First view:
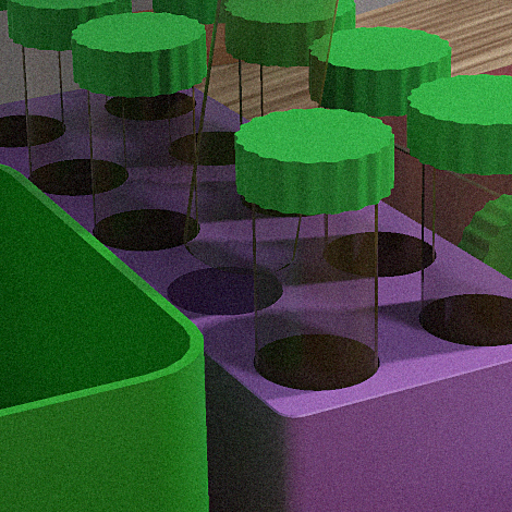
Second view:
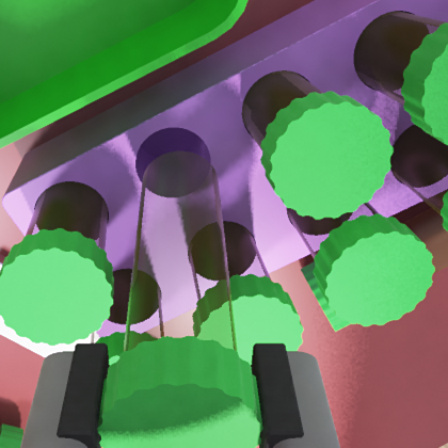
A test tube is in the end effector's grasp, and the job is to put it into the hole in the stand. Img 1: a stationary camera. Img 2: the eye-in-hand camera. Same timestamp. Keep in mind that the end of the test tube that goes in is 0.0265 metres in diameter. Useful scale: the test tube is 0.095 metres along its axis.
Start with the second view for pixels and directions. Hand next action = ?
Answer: Swing the test tube's back end 7° to the right and 8° nearer to the camera, pivoting on its tip. Shift the test tube 1 mm to the left and 4 mm nearer to the camera. Then guide it straight in.
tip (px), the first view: (238, 249)
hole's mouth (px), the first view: (224, 290)
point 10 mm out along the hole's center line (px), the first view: (223, 251)
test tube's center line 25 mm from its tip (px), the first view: (253, 154)
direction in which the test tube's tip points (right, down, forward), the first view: [-0.10, 0.90, 0.43]
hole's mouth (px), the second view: (173, 163)
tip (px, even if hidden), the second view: (180, 182)
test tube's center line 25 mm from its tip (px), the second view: (180, 226)
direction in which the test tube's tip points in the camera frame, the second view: [0.00, -0.55, 0.84]
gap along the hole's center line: 10 mm
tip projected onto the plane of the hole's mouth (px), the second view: (177, 172)
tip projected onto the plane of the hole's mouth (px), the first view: (239, 287)
